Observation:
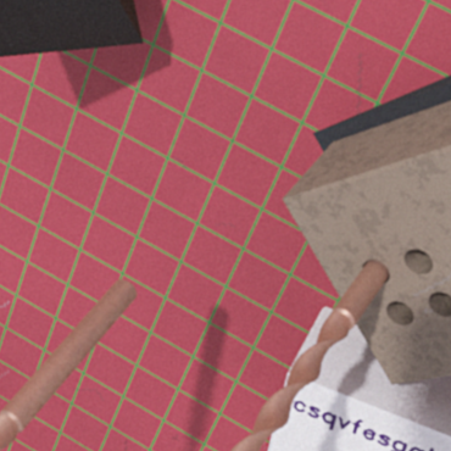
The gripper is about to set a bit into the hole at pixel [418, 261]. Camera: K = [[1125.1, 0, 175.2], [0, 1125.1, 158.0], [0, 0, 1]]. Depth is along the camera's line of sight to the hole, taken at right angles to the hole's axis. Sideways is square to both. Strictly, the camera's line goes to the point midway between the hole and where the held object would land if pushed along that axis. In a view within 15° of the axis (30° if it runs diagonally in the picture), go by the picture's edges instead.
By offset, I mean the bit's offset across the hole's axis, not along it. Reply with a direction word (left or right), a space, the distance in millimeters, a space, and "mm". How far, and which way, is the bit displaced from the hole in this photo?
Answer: left 30.1 mm

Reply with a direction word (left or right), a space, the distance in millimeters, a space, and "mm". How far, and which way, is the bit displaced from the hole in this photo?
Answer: left 30.1 mm

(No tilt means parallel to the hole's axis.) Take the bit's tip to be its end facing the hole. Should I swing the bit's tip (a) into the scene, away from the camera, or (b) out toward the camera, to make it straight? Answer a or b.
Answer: a

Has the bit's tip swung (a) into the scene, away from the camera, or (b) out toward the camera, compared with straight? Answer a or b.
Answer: b

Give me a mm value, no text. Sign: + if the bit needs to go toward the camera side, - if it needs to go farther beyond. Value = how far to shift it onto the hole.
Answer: 19.8

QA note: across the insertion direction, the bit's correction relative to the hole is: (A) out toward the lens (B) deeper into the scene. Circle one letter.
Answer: A
